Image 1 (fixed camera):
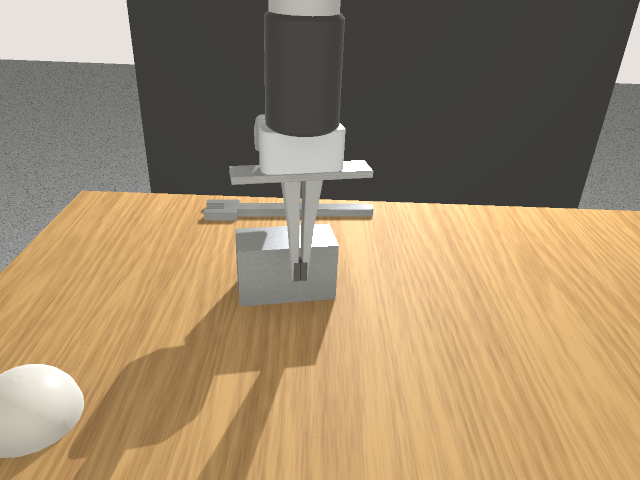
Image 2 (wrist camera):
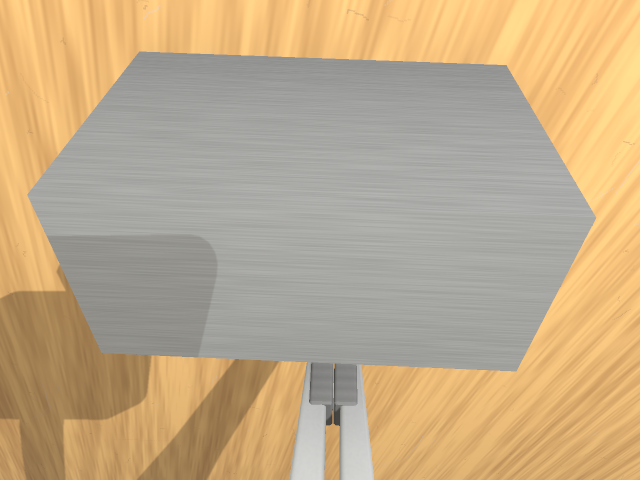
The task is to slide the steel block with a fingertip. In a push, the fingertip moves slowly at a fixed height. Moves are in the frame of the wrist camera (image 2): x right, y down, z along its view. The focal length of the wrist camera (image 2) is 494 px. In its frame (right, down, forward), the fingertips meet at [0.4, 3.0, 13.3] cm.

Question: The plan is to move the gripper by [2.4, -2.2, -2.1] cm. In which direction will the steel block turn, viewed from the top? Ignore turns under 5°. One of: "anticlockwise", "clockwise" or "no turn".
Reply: anticlockwise
